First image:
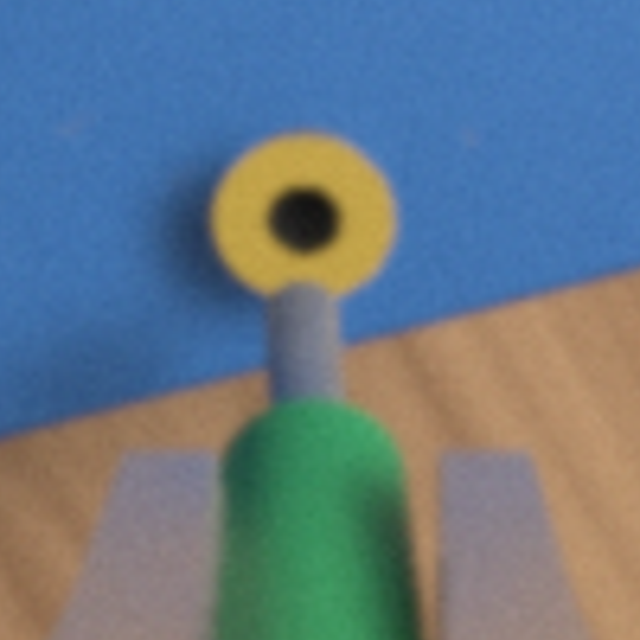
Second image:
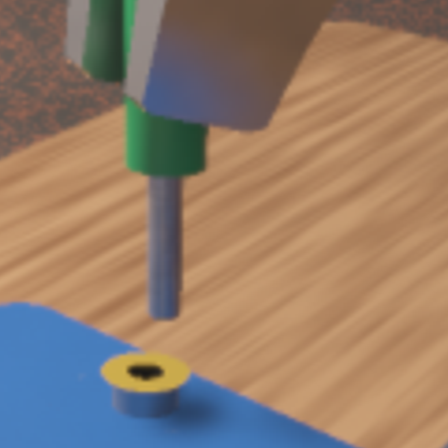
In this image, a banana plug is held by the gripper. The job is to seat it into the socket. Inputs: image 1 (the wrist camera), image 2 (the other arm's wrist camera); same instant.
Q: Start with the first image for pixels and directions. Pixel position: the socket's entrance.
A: (304, 219)
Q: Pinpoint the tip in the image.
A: (301, 307)
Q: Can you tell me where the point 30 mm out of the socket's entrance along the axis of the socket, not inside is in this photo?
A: (283, 487)
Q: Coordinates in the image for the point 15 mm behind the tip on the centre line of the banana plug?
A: (309, 449)
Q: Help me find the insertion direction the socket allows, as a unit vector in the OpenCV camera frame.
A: [0.00, -0.34, 0.94]
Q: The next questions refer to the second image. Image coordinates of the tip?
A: (164, 317)
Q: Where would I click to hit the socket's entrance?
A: (145, 371)
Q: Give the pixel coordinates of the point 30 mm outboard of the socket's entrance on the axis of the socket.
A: (148, 123)
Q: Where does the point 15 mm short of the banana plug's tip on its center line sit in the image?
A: (165, 191)
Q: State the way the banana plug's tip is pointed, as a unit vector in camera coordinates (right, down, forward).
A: [-0.06, 0.87, 0.48]
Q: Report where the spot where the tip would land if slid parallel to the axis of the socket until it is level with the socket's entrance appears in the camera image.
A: (163, 368)
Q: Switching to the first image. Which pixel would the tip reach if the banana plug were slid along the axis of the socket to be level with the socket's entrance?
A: (305, 257)
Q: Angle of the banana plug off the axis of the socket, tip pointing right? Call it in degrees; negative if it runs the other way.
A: -3
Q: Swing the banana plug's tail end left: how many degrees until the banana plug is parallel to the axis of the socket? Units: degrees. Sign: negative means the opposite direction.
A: +3
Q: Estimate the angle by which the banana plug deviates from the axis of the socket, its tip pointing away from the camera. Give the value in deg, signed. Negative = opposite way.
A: -1
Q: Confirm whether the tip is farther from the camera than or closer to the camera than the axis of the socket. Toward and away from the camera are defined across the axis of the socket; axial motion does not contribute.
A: farther
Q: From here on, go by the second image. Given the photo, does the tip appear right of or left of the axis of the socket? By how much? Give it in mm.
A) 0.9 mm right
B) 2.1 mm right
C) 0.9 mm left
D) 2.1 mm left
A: B
